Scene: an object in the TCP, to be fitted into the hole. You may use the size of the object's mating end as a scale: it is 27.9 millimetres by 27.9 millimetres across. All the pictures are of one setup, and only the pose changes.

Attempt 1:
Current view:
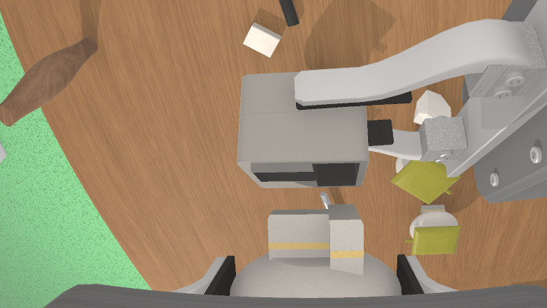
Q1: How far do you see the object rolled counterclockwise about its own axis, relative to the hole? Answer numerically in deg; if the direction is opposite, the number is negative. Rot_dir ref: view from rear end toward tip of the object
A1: -2
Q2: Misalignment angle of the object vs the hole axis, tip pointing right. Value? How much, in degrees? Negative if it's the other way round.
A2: -1
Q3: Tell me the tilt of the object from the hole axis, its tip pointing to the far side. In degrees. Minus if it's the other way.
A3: -18
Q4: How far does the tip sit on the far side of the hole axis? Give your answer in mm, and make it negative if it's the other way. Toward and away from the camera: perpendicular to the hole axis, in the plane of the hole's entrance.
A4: +0.5
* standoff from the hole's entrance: 11.0 mm

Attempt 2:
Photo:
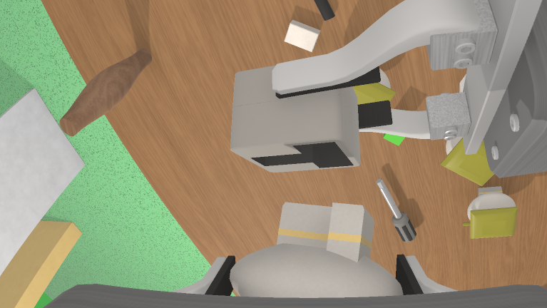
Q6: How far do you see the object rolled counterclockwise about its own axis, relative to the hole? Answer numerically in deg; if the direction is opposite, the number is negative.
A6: -1
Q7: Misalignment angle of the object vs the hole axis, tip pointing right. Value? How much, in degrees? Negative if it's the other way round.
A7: +9
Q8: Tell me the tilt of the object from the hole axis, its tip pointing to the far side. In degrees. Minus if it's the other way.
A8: +1
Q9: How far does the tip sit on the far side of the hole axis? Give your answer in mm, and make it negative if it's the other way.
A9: -3.5
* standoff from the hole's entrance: 17.6 mm

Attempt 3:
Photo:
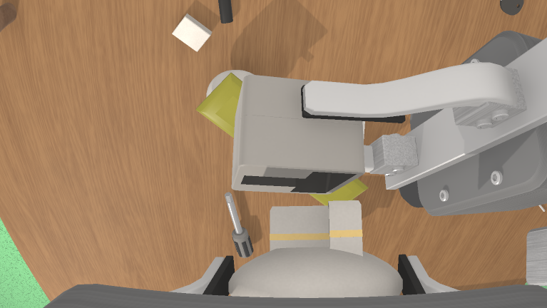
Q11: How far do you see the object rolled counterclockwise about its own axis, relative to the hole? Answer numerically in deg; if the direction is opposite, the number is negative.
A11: +17
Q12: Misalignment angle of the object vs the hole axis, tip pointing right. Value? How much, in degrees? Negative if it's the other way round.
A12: 0
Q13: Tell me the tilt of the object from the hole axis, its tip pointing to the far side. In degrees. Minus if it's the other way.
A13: 0
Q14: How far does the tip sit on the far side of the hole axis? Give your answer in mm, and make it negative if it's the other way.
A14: +4.4
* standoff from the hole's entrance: 7.5 mm

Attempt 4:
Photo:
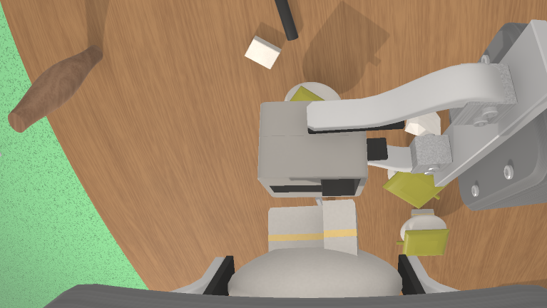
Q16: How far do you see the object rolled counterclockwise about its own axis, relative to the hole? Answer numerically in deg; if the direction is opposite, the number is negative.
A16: +5
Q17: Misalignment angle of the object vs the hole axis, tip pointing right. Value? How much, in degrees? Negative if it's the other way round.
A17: -1
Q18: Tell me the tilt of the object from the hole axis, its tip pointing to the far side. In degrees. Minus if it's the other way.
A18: 0
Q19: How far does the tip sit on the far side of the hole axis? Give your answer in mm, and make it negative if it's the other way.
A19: -15.2
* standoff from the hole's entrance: 9.3 mm

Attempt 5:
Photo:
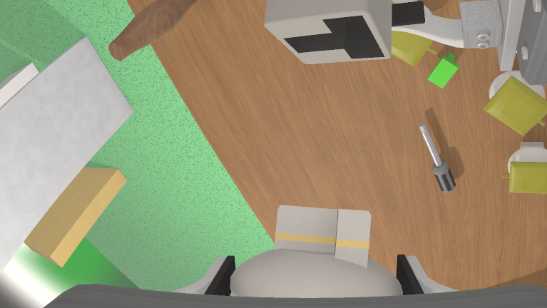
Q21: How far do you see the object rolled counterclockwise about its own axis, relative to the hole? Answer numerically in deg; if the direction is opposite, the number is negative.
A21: -20
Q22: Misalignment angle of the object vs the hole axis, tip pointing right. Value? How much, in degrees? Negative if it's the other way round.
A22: 0
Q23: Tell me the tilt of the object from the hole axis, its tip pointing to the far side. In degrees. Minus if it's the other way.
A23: 0
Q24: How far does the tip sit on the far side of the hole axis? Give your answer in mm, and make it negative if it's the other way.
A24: -1.2
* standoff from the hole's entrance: 58.3 mm

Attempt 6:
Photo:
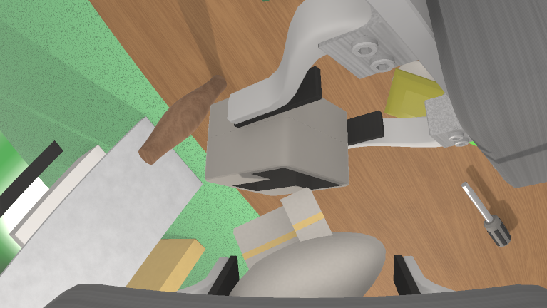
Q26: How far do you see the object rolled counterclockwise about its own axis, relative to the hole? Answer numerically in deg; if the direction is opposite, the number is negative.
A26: -33
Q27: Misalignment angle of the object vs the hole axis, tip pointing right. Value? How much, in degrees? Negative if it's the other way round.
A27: -25
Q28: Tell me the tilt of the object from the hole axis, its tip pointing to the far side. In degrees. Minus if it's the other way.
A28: +7
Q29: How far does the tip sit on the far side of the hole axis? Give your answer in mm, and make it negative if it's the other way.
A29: -1.6
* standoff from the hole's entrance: 10.6 mm

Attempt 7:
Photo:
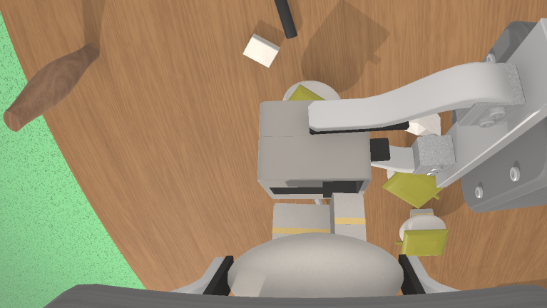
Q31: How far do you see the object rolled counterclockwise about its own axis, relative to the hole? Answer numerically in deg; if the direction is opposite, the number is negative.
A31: -7
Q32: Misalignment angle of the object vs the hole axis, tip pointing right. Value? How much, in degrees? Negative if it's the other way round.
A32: 0
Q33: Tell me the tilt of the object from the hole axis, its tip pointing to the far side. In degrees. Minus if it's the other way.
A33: +16
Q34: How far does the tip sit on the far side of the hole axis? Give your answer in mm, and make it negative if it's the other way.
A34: -5.7
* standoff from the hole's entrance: 7.7 mm
